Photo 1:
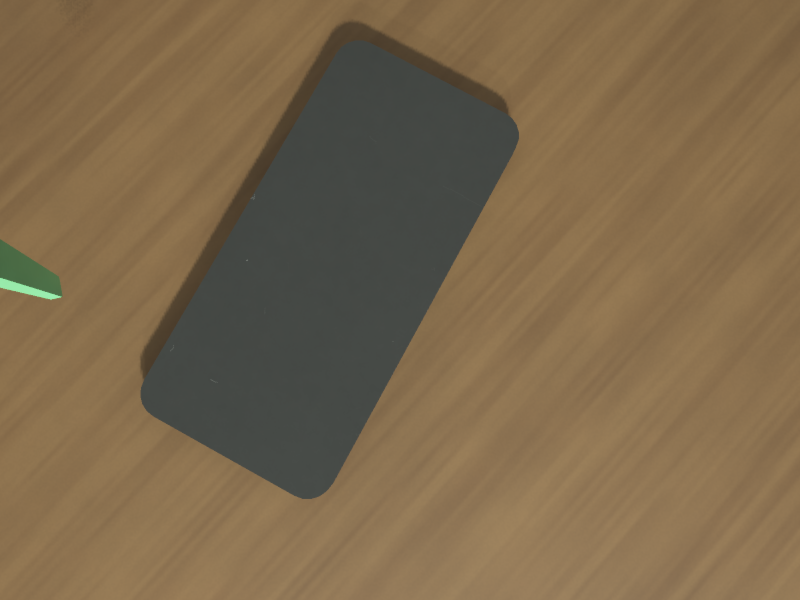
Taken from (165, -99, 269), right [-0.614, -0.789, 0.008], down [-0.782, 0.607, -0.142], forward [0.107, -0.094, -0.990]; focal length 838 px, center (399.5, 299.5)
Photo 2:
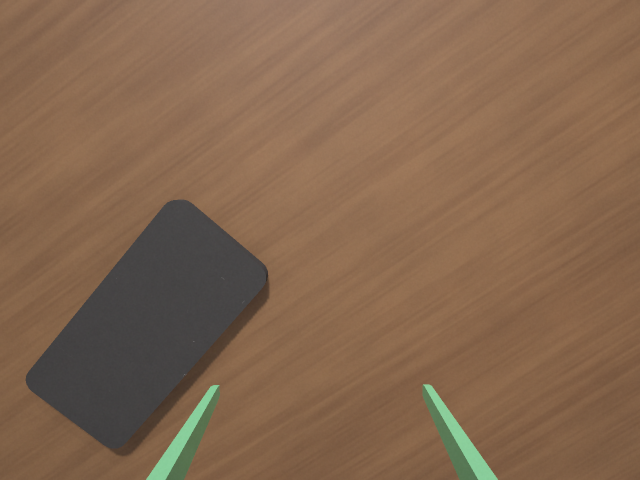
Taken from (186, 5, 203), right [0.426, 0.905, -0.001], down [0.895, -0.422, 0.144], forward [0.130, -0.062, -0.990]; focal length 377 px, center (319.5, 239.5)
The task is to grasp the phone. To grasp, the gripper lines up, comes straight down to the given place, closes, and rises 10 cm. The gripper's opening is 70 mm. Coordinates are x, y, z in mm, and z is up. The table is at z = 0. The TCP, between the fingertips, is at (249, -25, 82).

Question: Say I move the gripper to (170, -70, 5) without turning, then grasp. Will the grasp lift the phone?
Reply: No

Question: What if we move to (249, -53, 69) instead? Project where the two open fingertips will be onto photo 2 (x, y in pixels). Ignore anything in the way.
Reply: (163, 400) and (345, 400)
